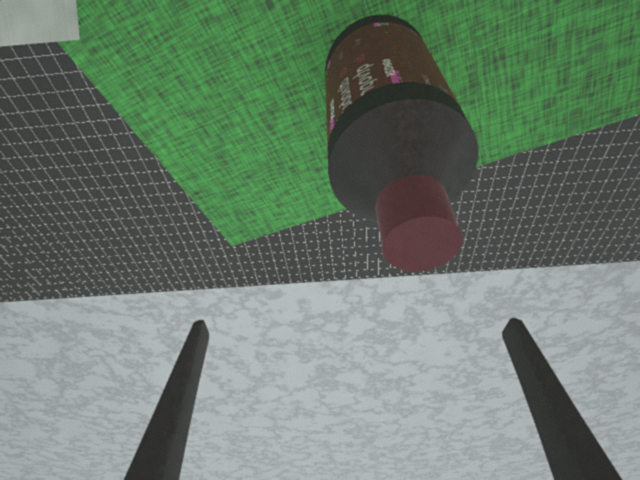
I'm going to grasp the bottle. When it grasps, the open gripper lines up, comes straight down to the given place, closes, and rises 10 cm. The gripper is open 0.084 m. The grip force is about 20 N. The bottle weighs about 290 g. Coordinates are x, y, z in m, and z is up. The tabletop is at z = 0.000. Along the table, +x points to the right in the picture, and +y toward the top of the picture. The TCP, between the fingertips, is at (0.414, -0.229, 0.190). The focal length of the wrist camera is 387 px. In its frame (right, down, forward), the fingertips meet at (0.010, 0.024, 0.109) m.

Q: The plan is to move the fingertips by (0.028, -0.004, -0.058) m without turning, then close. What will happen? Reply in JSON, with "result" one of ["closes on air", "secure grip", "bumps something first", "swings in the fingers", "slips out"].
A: {"result": "secure grip"}

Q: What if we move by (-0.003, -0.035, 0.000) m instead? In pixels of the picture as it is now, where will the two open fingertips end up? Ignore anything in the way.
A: (219, 382) and (461, 381)

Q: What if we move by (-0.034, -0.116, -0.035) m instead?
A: (201, 386) and (352, 385)

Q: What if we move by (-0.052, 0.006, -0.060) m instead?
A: (99, 183) and (320, 181)

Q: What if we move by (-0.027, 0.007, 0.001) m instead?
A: (99, 317) and (415, 316)

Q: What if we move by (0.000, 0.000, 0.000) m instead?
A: (207, 326) and (505, 324)

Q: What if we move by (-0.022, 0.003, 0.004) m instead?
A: (119, 333) and (432, 331)

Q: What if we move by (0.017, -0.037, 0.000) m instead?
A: (279, 384) and (519, 383)

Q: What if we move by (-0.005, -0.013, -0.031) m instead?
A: (218, 272) and (450, 271)
